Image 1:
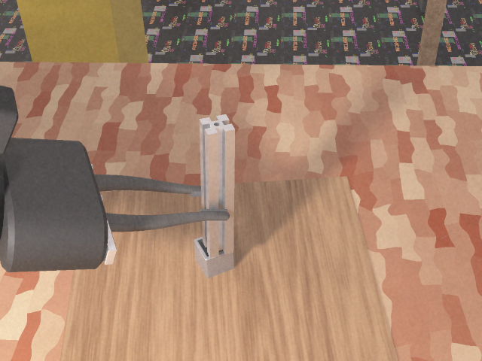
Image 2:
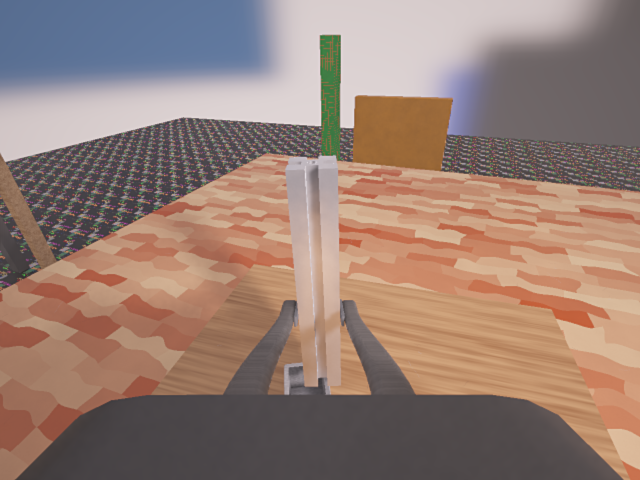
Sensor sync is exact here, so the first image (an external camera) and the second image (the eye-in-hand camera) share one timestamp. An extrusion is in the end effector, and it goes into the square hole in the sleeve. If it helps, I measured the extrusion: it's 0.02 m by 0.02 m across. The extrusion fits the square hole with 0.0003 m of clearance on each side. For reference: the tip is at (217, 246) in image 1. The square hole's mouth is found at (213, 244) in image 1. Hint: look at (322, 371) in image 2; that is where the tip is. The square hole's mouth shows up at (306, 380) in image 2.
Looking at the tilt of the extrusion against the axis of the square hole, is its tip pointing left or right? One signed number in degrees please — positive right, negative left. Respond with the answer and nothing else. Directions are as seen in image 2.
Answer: 1
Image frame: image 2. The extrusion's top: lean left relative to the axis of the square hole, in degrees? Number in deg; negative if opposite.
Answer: 1
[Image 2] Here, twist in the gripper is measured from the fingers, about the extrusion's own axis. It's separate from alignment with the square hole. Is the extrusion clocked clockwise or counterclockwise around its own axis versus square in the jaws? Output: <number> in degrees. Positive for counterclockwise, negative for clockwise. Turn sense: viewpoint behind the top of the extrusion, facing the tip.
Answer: 0
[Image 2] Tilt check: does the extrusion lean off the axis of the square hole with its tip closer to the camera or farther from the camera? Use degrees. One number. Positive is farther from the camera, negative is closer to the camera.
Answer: -3
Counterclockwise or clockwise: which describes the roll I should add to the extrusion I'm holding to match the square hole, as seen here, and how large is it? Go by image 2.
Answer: Counterclockwise, 6°.
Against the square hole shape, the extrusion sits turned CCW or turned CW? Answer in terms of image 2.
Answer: CW
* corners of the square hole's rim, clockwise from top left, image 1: (197, 240), (219, 232), (230, 248), (207, 256)
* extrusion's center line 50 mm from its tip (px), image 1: (217, 200)
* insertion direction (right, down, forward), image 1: [0.02, 0.75, 0.67]
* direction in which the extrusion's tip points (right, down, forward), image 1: [-0.02, 0.77, 0.64]
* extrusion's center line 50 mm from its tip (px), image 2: (319, 302)
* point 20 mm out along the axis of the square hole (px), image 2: (304, 357)
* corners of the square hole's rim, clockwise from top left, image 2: (288, 367), (321, 363), (325, 394), (289, 398)
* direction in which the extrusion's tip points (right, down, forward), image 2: [0.04, 0.88, 0.46]
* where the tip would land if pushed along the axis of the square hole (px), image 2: (322, 378)
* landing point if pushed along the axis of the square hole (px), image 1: (218, 252)
